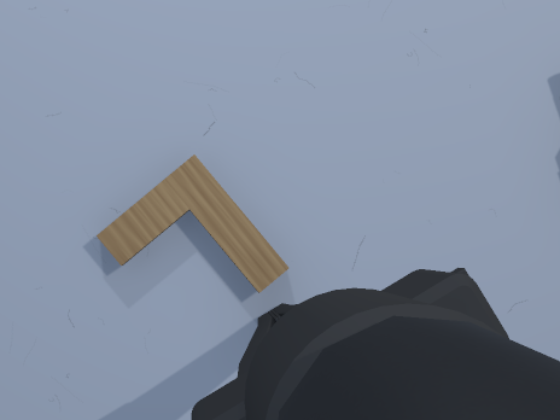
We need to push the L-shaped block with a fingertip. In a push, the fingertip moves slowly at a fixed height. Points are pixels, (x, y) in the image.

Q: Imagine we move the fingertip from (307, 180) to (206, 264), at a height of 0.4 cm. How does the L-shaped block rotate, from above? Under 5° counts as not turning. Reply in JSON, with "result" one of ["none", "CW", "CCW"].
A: {"result": "CW"}
